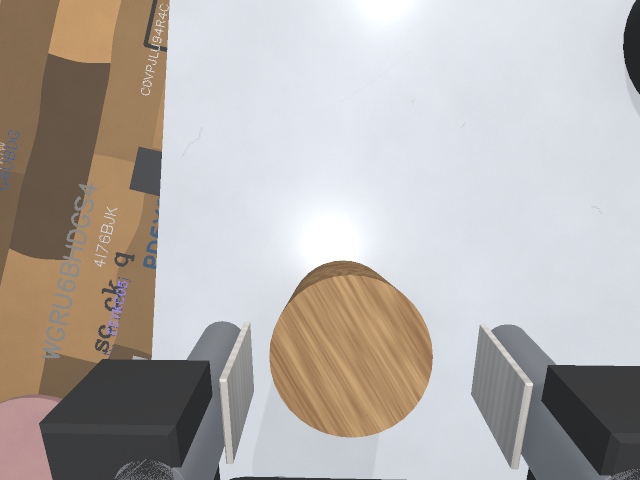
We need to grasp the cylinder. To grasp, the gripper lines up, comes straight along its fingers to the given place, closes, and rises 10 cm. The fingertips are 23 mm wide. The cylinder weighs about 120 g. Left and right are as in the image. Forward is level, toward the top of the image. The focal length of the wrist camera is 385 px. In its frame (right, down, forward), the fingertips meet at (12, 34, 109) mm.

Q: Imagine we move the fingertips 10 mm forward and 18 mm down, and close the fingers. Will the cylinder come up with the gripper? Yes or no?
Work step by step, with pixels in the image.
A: Open fingertips: (261, 309) and (452, 311)
Their height above the table: 83 mm
Way in: clear.
Between the pads: nothing. They close 7 mm short of it.
Answer: No

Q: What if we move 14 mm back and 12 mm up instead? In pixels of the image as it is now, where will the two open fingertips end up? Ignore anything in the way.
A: (243, 426) and (491, 430)

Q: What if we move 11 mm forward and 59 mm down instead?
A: (278, 289) and (423, 291)

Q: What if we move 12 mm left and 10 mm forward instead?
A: (211, 322) and (433, 325)

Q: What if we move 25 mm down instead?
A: (266, 334) and (447, 336)

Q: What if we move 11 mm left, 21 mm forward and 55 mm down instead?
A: (251, 267) and (399, 268)

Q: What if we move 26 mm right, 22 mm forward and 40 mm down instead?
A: (338, 267) and (503, 269)
